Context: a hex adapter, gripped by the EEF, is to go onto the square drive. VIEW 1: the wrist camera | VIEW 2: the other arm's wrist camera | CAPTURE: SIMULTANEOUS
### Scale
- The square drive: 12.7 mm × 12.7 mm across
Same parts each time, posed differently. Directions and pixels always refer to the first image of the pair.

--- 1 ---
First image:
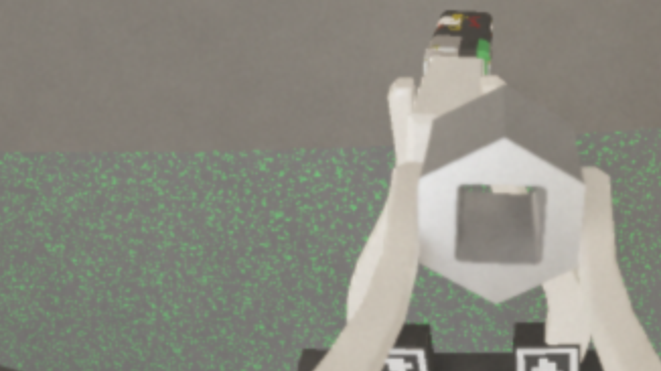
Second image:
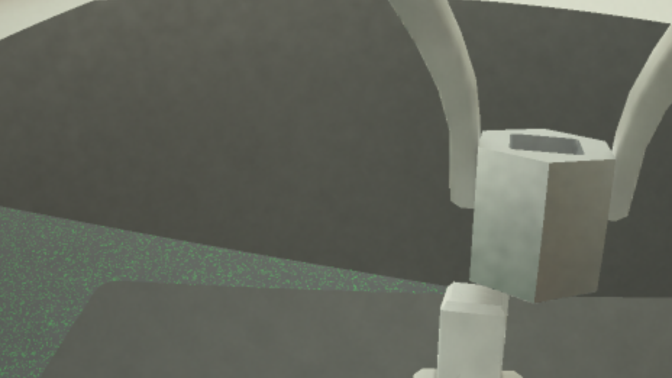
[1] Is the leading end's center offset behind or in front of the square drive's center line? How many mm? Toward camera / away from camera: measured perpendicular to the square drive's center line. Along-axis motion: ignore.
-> In front, 1.6 mm

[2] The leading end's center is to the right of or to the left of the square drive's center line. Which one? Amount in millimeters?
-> Right, 10.4 mm

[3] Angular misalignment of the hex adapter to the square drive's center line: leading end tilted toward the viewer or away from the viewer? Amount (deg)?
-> Toward, 4°

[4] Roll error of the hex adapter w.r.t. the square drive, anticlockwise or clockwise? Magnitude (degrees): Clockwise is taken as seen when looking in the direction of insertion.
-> Anticlockwise, 1°

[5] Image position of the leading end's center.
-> (500,158)

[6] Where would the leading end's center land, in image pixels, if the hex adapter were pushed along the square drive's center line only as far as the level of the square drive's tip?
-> (500,149)

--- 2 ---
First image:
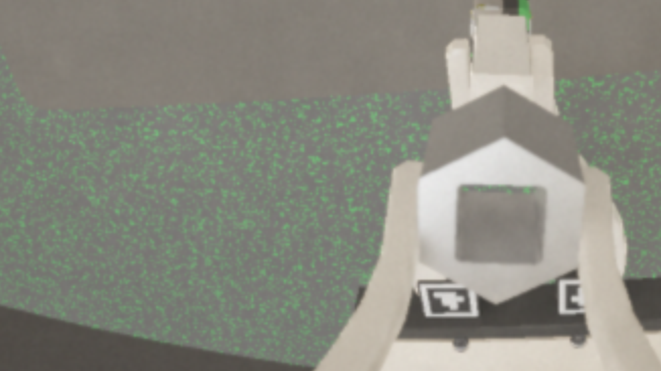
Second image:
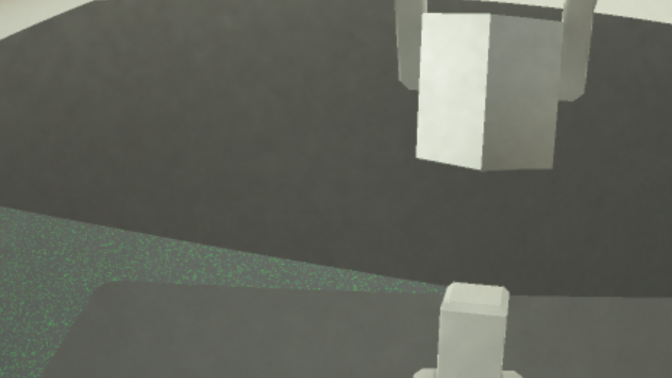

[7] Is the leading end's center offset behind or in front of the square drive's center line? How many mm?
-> 0.0 mm

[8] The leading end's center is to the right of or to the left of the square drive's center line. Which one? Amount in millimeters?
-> 0.0 mm

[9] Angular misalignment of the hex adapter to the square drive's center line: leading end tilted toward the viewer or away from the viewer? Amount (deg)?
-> 0°

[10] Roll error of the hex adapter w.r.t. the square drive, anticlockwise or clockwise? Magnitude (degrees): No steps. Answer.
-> 0°

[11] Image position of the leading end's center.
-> (500,158)

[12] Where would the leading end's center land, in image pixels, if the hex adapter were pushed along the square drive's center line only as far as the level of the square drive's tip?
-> (500,107)

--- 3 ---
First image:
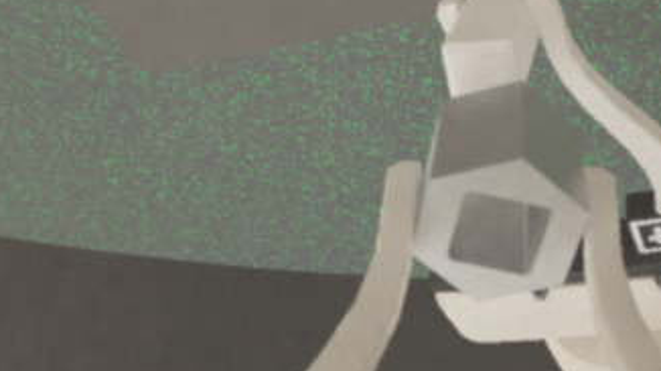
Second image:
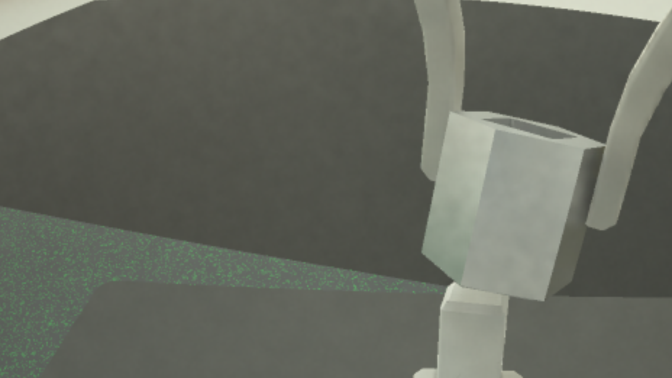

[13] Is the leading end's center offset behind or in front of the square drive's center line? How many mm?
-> Behind, 6.8 mm

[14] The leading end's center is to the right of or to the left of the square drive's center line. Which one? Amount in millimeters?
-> Right, 7.6 mm

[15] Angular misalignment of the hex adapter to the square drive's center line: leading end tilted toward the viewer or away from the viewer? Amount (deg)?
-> Away, 4°

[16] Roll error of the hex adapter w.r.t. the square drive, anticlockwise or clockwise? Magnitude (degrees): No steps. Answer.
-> Clockwise, 23°

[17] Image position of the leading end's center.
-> (501,147)

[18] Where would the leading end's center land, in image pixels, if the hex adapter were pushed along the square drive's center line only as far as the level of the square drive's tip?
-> (509,121)

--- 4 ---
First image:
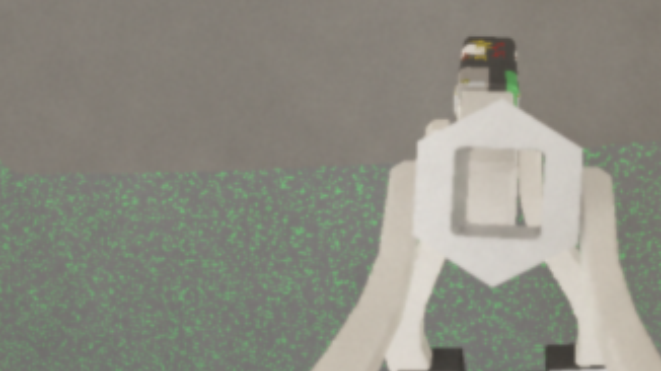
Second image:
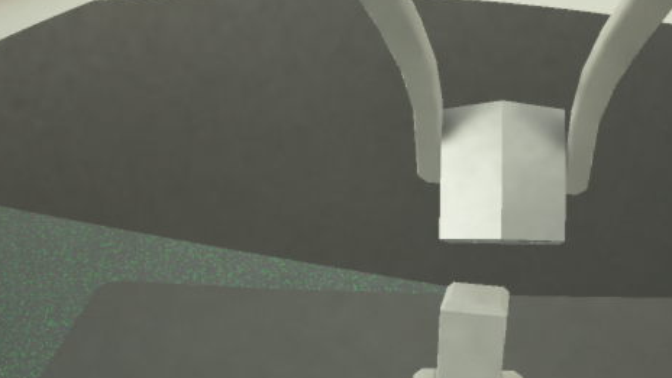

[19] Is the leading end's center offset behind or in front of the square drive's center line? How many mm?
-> In front, 5.4 mm

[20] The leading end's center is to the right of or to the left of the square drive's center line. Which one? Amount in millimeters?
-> Right, 4.3 mm

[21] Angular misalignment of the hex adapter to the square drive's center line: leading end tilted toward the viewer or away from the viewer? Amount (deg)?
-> Away, 19°

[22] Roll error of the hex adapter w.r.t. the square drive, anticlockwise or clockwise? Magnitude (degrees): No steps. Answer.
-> 0°

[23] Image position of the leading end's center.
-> (506,187)

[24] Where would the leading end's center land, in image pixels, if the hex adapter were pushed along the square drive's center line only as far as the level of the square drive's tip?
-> (506,169)
